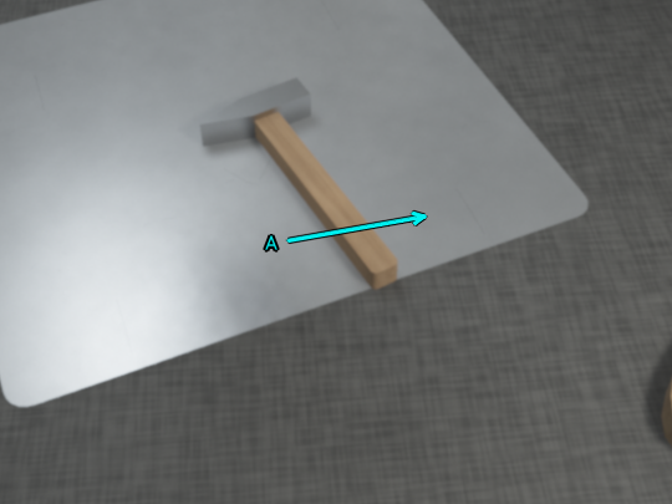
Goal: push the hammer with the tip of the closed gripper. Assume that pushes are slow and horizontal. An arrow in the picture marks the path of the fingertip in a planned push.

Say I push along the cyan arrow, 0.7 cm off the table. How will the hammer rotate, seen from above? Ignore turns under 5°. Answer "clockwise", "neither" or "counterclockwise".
counterclockwise
